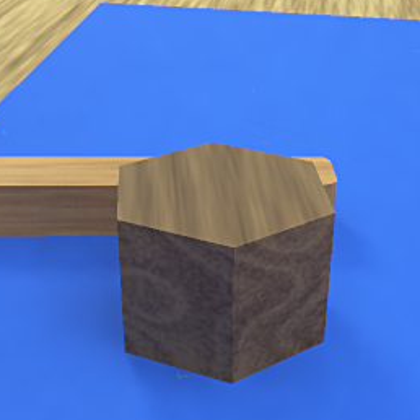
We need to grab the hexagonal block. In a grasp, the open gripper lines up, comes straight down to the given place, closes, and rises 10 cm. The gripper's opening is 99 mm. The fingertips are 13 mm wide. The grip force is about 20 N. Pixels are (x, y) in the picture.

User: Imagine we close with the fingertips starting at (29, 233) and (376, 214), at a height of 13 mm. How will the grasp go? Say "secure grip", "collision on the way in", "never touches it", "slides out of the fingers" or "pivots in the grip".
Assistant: slides out of the fingers
